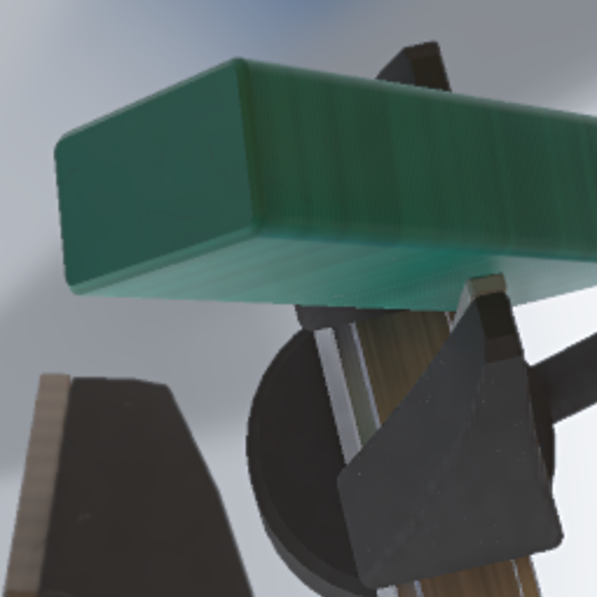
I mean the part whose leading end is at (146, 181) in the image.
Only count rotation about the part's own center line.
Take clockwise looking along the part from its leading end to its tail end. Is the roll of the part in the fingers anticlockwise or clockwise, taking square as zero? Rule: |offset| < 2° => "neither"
clockwise
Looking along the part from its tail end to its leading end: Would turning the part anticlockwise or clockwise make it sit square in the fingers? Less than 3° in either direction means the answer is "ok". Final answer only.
clockwise
